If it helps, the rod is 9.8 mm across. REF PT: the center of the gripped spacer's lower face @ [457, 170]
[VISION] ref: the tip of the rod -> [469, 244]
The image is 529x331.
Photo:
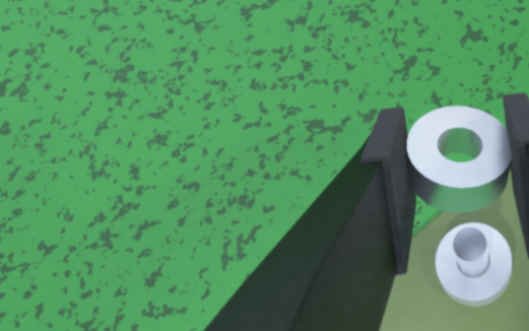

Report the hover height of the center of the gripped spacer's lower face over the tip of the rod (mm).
46 mm
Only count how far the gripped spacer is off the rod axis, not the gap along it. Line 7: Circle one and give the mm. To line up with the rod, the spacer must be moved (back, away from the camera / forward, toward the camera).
Forward, toward the camera, 5 mm
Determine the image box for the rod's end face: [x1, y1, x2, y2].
[452, 227, 486, 261]
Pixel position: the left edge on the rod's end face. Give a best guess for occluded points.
[453, 247]
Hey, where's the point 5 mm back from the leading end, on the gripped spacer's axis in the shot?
[458, 156]
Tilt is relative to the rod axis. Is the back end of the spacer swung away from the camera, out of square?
Yes
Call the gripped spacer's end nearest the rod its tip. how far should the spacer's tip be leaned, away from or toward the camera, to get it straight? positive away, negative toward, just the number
+16°
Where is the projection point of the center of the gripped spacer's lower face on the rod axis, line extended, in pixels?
[458, 190]
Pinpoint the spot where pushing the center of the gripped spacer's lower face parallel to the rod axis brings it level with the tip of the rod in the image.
[469, 227]
